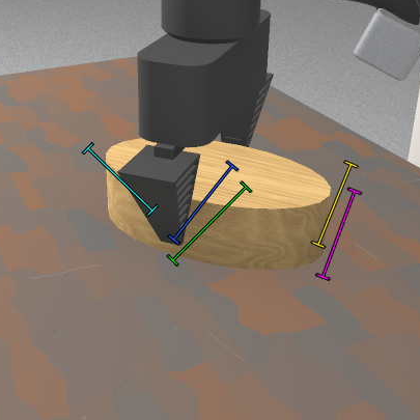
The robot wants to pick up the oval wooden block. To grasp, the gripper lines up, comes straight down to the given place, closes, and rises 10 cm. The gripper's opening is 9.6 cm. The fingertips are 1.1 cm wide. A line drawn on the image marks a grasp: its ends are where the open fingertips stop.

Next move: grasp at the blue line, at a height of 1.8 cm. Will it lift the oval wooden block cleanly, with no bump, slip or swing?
Yes
